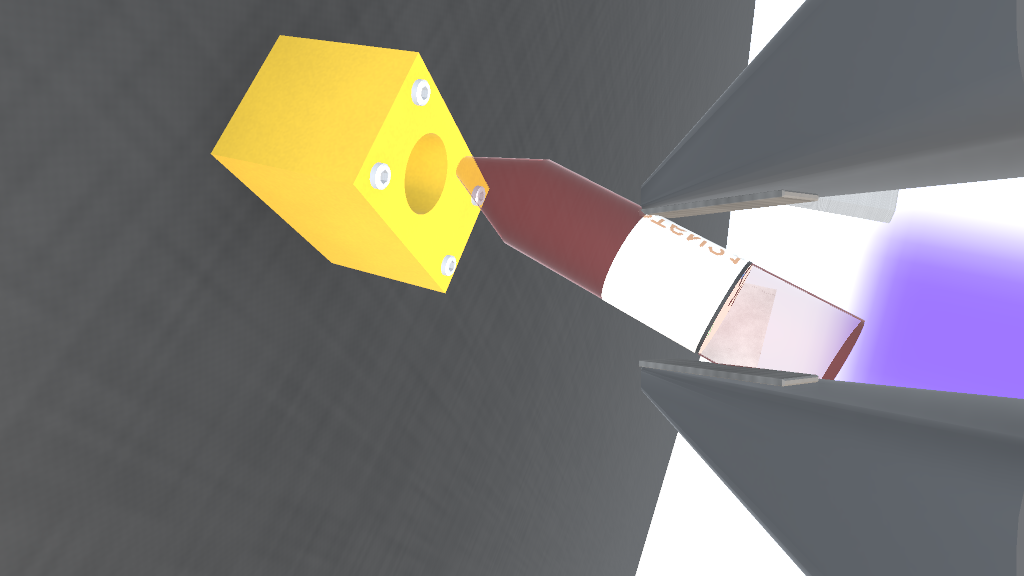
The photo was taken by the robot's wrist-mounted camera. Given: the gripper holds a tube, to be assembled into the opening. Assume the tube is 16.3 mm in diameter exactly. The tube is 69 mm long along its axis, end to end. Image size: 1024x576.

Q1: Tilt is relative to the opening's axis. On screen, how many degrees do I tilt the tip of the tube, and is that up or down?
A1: 16°, down
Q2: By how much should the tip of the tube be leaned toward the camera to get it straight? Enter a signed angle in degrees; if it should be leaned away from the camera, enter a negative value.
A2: 2°
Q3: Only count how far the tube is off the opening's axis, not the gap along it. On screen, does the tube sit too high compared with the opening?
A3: Yes
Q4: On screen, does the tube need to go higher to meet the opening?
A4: No
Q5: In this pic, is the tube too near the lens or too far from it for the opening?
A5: Too near
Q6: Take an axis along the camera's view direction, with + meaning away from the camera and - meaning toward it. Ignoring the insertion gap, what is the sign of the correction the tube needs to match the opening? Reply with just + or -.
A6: +
